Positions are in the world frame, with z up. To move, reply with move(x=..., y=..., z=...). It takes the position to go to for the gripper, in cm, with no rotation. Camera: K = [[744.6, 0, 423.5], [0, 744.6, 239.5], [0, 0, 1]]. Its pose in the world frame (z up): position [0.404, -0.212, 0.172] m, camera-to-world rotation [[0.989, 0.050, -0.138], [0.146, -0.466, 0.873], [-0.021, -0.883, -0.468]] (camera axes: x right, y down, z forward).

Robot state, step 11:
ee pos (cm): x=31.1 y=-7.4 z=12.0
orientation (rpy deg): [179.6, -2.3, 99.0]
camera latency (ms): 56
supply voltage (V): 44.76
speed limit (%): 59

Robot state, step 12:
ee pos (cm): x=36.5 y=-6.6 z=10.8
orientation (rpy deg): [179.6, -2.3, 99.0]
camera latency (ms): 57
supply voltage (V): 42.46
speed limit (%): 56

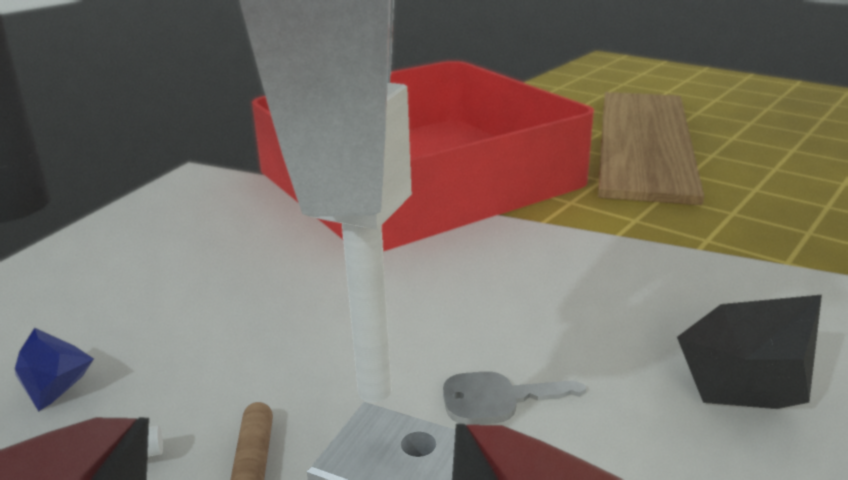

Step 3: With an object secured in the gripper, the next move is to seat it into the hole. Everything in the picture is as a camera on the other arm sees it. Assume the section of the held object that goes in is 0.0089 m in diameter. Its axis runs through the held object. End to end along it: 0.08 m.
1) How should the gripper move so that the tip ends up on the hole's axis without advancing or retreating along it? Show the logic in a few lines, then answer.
Now at x=36.5 y=-6.6 z=10.8
Move by x=1.2 y=-0.4 z=0.0
x: 36.5 + 1.2 = 37.7
y: -6.6 - 0.4 = -7.0
z: 10.8 + 0.0 = 10.8
=> move(x=37.7, y=-7.0, z=10.8)
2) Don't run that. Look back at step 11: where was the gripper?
x=31.1 y=-7.4 z=12.0
